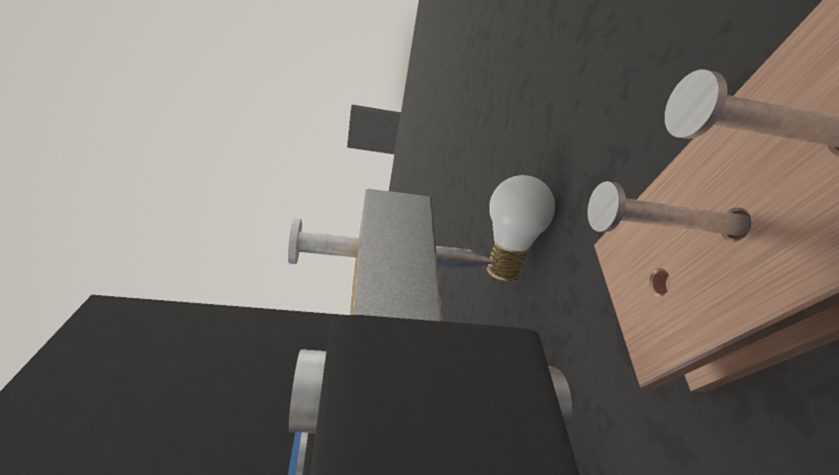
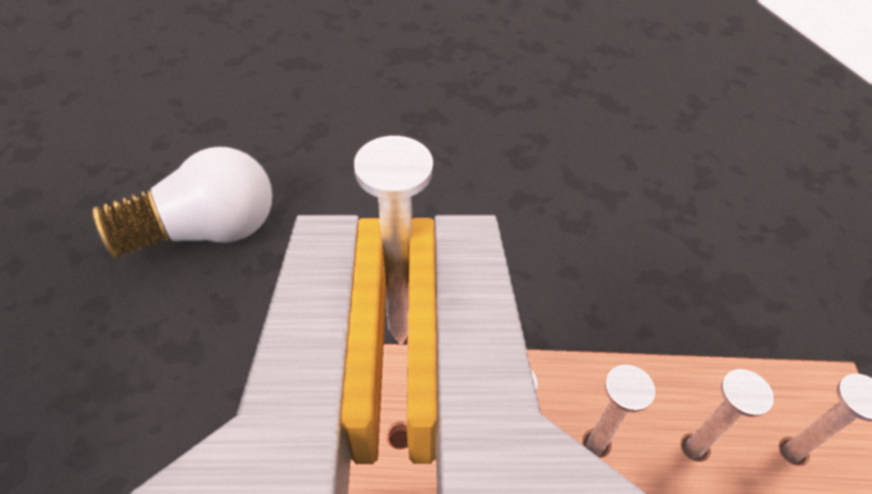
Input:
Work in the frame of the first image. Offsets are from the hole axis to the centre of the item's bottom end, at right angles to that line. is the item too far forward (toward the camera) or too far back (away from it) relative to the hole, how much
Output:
too far forward, 0.8 mm

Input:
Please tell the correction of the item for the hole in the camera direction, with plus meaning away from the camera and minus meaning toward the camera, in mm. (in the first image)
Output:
+0.8 mm

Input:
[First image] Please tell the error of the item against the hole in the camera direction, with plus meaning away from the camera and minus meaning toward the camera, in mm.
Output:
-0.8 mm
